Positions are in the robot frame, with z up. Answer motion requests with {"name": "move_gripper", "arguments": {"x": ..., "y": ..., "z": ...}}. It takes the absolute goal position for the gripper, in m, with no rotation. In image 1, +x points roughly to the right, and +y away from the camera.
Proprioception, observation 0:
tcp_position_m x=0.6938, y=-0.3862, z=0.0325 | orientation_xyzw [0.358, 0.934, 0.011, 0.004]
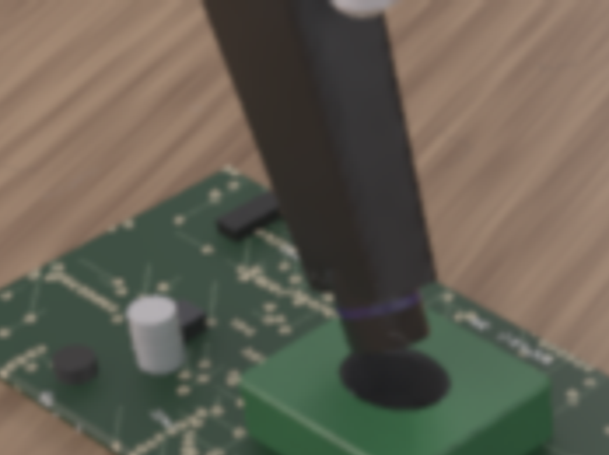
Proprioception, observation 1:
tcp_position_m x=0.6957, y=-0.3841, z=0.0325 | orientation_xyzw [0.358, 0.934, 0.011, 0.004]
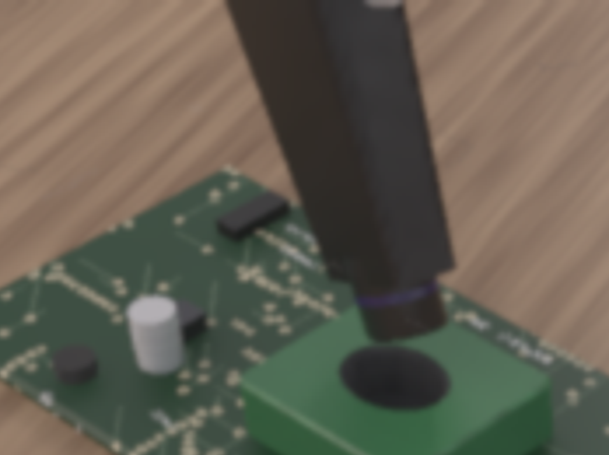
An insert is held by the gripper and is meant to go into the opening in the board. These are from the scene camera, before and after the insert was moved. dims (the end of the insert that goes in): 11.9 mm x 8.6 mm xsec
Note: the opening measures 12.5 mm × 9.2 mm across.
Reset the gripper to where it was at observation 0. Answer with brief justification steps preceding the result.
Now at x=0.6957, y=-0.3841, z=0.0325
Move by x=-0.0019, y=-0.0021, z=0.0000
x: 0.6957 - 0.0019 = 0.6938
y: -0.3841 - 0.0021 = -0.3862
z: 0.0325 + 0.0000 = 0.0325
Final answer: {"name": "move_gripper", "arguments": {"x": 0.6938, "y": -0.3862, "z": 0.0325}}
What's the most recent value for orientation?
[0.358, 0.934, 0.011, 0.004]
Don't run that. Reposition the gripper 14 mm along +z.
{"name": "move_gripper", "arguments": {"x": 0.6957, "y": -0.3841, "z": 0.0465}}
